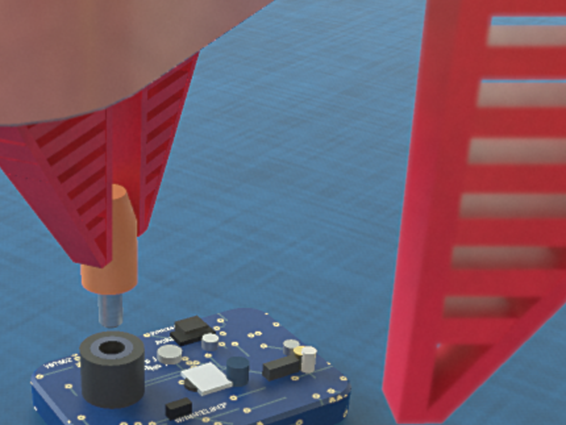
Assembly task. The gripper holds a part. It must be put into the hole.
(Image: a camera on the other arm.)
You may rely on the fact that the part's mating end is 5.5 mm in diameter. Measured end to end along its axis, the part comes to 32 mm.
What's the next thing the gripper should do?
It's lined up and straight, so guide it straight in.
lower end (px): (111, 323)
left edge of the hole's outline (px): (98, 348)
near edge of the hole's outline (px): (112, 354)
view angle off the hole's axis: 58.1 degrees
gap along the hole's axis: 6.4 mm
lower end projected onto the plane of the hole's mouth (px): (111, 347)
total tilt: 0.2 degrees
